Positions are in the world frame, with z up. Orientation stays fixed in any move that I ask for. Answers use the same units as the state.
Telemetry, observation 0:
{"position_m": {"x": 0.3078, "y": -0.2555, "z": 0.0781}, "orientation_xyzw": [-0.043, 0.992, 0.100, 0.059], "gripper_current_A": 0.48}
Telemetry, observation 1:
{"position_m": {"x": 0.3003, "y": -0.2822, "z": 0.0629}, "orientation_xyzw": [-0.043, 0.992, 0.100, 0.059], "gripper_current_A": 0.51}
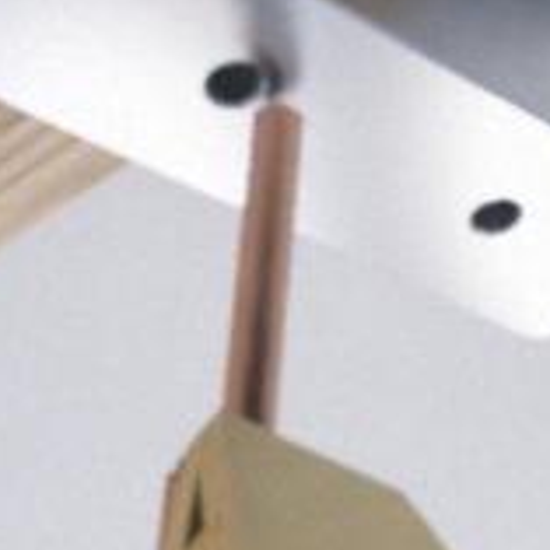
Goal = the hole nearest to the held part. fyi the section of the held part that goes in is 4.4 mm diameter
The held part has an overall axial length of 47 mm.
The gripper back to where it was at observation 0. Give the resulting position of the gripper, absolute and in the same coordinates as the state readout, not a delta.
{"x": 0.3078, "y": -0.2555, "z": 0.0781}
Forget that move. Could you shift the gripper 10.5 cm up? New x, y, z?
{"x": 0.3003, "y": -0.2822, "z": 0.1679}
